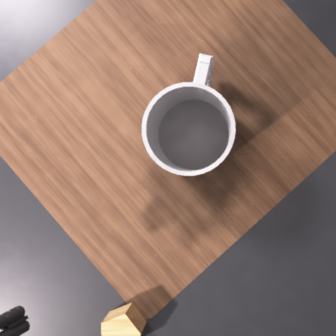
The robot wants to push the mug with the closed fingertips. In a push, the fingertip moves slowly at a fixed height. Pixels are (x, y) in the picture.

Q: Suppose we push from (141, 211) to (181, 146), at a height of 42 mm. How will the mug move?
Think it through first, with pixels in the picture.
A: In the picture, it goes mostly up.
The center of mass is at (193, 126).
The push's line passes through the center of mass.
Pushing up, through the center of mass, slides it with almost no turn.
Answer: It slides along with almost no turn.
